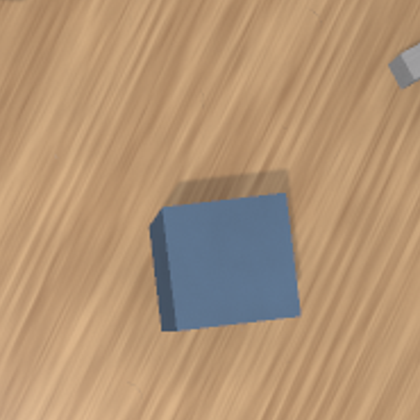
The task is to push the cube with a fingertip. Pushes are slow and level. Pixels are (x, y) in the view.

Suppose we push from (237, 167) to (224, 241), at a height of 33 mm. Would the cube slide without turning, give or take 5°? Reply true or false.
true

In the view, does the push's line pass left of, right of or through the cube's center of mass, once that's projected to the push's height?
Through it

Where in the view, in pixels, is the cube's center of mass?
(218, 267)

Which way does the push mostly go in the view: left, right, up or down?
down
